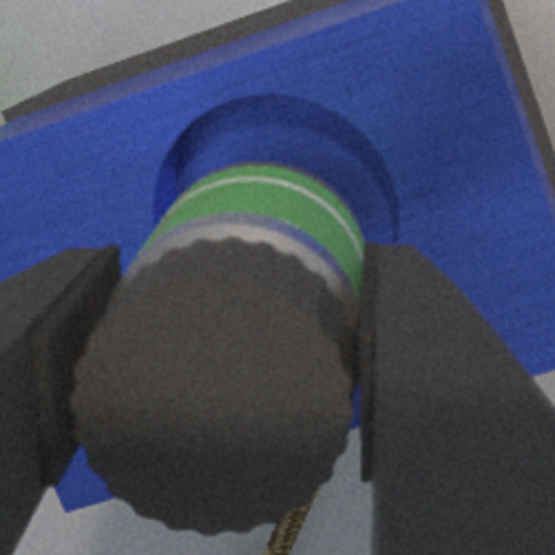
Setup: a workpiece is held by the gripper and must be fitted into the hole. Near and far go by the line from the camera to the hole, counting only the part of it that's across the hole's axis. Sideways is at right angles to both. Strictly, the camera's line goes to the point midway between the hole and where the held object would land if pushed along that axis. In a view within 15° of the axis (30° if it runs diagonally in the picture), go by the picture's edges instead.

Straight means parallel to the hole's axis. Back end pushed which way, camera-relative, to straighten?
Away from the camera.
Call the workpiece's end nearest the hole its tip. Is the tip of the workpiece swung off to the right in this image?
No.
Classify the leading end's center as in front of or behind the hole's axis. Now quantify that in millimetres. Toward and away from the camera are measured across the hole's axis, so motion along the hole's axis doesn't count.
behind, 3.4 mm
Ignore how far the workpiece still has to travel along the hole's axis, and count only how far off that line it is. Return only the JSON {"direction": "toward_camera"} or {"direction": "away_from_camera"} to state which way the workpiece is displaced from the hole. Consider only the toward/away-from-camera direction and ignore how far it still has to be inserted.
{"direction": "away_from_camera"}
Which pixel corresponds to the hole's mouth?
(275, 215)
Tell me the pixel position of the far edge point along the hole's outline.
(217, 314)
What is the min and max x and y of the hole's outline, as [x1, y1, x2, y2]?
[153, 94, 399, 331]
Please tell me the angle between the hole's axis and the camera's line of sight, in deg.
22°
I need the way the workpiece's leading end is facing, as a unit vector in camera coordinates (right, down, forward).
[-0.02, -0.17, 0.98]
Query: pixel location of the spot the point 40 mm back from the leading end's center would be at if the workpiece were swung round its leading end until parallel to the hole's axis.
(185, 393)
